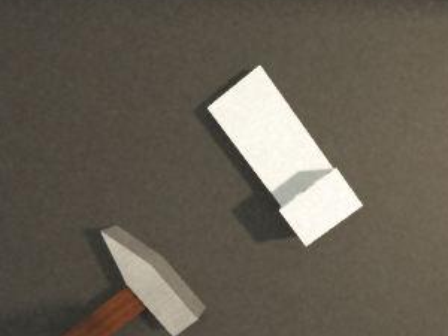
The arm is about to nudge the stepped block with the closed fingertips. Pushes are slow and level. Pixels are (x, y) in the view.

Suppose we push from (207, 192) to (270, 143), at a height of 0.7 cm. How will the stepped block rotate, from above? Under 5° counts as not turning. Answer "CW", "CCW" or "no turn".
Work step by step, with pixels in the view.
In the view, it goes mostly right.
The center of mass is at (295, 171).
The push's line passes above the center of mass.
Pushing right, above the center of mass, turns it clockwise.
Answer: CW
